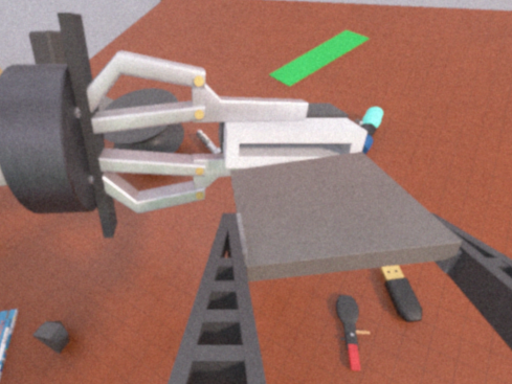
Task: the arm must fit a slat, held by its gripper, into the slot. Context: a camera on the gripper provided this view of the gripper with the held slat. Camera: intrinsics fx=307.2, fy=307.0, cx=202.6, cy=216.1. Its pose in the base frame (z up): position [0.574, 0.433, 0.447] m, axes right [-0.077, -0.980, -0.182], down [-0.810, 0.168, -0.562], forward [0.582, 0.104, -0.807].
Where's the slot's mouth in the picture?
(294, 150)

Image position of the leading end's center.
(294, 167)

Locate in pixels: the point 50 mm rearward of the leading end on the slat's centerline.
(337, 242)

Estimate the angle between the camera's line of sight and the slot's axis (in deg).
25°

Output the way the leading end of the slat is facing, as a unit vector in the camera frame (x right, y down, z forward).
[0.00, -0.56, 0.83]

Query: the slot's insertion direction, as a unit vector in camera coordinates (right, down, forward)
[0.00, -0.52, 0.85]

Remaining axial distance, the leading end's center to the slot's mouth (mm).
24.6 mm

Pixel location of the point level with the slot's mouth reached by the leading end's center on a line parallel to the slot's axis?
(281, 147)

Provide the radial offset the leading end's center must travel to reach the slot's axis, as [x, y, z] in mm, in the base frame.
[-1.0, -6.1, -2.3]

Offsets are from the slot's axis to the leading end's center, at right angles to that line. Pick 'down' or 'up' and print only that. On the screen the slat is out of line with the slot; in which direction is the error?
up

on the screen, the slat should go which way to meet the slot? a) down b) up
a

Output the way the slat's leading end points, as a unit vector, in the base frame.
[0.94, -0.01, -0.35]

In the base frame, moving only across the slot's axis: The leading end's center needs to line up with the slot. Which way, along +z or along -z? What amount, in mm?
-z, 2.3 mm

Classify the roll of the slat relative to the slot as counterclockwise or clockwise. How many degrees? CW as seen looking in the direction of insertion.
counterclockwise, 9°

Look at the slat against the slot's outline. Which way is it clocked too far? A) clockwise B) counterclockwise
B

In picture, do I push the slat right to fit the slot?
Yes

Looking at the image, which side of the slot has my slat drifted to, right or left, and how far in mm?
Left, 6.4 mm

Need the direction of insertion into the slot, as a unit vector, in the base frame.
[0.92, 0.00, -0.39]

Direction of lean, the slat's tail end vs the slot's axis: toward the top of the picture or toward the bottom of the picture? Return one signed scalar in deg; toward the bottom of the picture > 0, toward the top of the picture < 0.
2

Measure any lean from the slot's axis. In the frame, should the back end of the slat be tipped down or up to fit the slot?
up

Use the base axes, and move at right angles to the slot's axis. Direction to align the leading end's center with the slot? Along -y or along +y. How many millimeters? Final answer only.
-y, 6.1 mm

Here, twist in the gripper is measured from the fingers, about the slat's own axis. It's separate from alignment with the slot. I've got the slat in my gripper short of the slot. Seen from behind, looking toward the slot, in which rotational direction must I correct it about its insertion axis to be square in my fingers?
Clockwise

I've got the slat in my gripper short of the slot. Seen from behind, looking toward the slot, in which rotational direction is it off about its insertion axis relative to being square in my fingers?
Counter-clockwise
